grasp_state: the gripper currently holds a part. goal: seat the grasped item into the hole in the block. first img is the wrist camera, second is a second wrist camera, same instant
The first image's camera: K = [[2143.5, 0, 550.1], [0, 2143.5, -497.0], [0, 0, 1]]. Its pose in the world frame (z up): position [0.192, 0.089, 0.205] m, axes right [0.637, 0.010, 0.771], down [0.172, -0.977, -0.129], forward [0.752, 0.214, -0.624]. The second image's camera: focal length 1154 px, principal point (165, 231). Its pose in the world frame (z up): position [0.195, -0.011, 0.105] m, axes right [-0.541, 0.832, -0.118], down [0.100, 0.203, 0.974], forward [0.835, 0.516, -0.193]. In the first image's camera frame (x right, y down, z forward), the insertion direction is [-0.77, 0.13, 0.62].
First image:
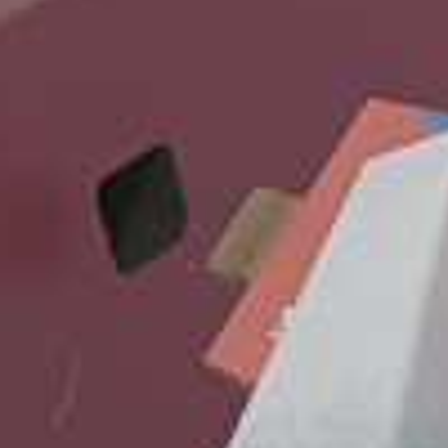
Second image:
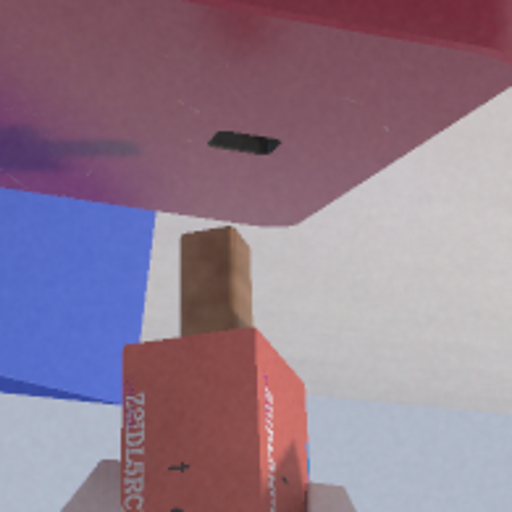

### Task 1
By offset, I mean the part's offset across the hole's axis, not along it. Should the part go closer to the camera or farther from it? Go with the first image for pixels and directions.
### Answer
Closer
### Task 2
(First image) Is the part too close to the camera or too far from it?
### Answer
Too far
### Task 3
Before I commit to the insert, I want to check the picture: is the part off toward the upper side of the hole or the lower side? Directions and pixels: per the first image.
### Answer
It's off toward the lower side in the picture.
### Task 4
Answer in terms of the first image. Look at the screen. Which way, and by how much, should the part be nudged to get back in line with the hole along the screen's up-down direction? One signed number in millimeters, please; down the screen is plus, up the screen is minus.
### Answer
-2 mm
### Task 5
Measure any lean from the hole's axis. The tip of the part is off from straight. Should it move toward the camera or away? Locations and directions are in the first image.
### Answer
toward
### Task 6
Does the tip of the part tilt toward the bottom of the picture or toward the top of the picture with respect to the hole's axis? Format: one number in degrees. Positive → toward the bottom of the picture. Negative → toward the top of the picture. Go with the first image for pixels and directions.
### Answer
-5.4
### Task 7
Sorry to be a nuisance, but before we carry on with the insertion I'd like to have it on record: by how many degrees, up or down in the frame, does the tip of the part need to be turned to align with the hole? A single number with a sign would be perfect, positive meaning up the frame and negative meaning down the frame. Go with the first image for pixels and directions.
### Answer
-5.4°
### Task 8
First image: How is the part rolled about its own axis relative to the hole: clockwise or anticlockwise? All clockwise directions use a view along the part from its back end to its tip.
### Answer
anticlockwise
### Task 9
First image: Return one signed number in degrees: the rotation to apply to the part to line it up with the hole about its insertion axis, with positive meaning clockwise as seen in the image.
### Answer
31.7
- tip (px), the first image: (263, 249)
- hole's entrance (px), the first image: (144, 208)
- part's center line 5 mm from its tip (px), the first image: (292, 259)
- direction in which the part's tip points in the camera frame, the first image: [-0.56, 0.13, 0.82]
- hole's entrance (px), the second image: (243, 143)
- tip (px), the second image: (215, 241)
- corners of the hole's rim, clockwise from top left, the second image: (220, 130), (282, 140), (266, 155), (207, 146)
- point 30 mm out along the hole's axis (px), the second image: (217, 380)
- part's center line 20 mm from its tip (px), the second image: (218, 396)
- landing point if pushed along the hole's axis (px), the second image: (226, 140)
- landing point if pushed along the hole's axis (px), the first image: (151, 234)
